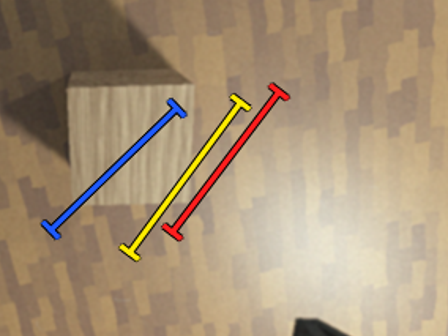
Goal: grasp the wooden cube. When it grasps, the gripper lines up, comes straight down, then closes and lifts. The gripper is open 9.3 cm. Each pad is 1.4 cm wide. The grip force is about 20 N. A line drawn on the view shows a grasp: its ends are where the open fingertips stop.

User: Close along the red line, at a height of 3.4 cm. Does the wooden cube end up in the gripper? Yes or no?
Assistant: No
